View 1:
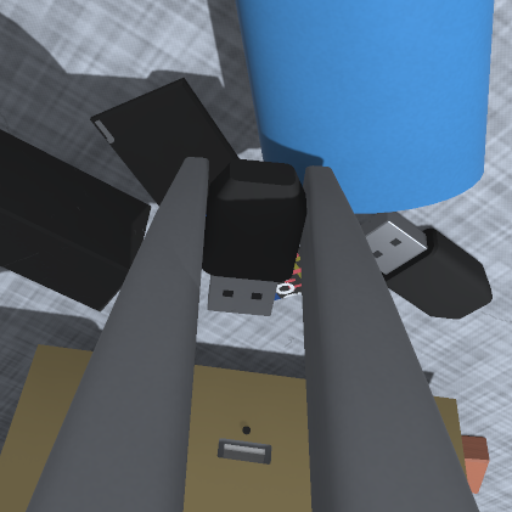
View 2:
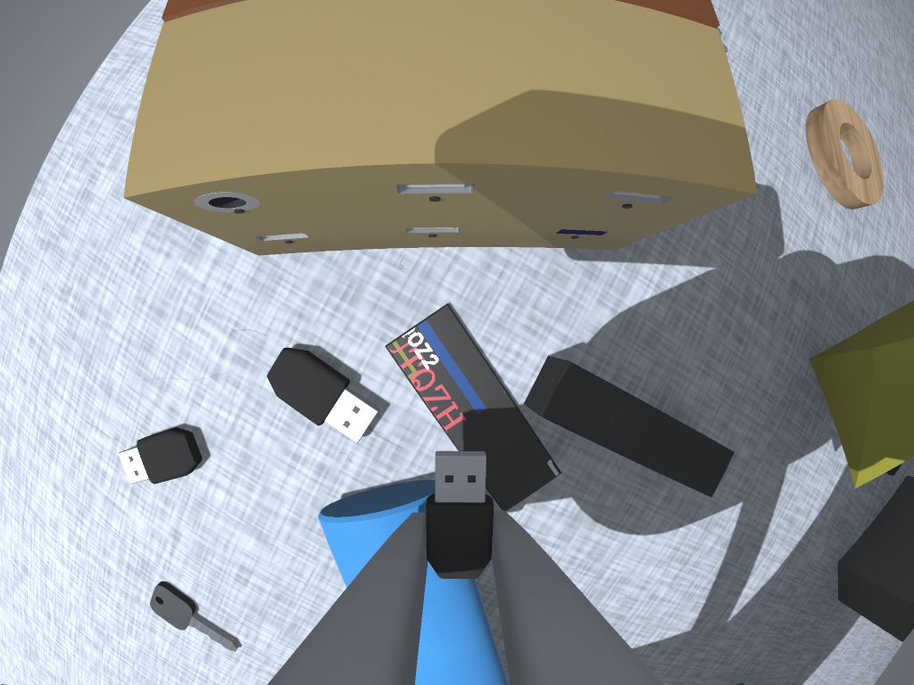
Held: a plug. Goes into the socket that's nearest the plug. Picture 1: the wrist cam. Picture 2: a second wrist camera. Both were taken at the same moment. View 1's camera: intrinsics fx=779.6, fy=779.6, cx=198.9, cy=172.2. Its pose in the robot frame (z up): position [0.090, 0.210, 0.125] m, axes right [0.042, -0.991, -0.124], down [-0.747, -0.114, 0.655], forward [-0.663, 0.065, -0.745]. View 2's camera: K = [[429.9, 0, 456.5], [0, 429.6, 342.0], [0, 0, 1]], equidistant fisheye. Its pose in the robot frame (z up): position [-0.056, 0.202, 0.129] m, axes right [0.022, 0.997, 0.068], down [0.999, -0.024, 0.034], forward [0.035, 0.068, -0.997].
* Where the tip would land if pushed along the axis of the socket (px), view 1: (222, 447)
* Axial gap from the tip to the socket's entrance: 52.6 mm
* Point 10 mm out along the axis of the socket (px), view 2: (433, 272)
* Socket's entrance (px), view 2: (432, 230)
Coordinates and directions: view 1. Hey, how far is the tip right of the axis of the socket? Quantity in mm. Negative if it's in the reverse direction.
-5.3
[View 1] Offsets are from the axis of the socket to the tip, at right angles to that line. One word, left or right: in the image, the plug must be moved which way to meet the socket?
right
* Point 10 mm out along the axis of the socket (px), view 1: (248, 428)
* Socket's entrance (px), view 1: (244, 451)
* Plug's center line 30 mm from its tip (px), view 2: (458, 561)
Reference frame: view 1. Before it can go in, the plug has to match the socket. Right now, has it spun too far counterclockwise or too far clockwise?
counterclockwise
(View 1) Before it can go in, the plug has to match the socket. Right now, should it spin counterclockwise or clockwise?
clockwise
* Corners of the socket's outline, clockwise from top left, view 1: (219, 437), (271, 445), (270, 464), (216, 457)
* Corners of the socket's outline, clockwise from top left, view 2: (405, 228), (460, 227), (458, 232), (406, 233)
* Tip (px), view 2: (460, 453)
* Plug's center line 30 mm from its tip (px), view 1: (259, 189)
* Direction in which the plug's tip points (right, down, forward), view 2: [0.01, -1.00, -0.04]
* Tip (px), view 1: (239, 304)
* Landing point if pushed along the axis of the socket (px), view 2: (455, 230)
